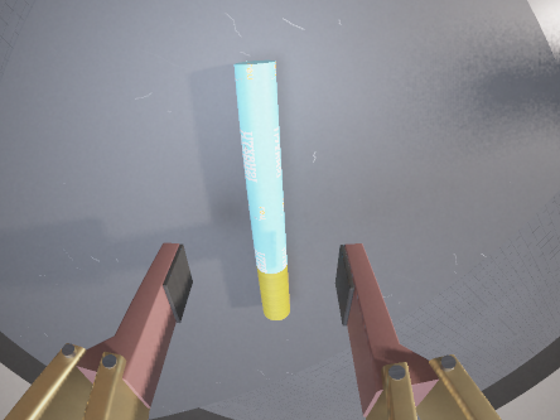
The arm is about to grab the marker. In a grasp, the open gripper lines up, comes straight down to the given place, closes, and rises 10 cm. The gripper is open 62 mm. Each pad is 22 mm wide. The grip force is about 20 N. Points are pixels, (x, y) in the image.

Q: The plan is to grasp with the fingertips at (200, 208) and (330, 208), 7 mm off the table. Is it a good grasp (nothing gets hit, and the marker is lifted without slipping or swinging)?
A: Yes.
